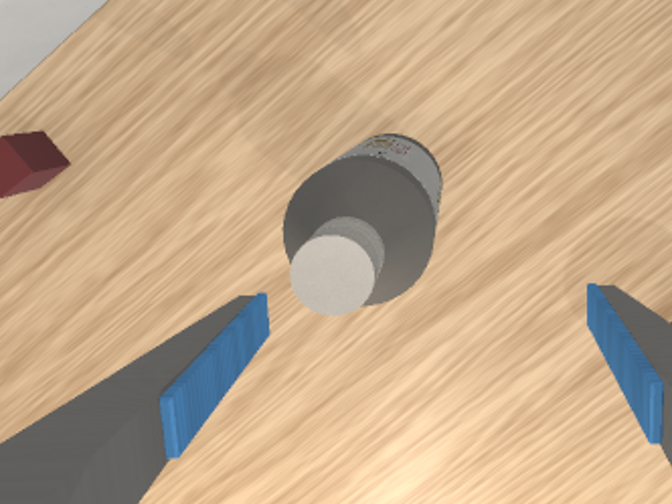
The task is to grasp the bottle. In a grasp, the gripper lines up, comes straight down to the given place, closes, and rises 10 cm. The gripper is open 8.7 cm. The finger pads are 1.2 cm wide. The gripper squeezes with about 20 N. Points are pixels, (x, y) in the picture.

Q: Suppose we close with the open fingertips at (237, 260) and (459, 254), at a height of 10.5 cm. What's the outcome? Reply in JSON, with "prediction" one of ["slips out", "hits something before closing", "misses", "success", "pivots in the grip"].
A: {"prediction": "success"}
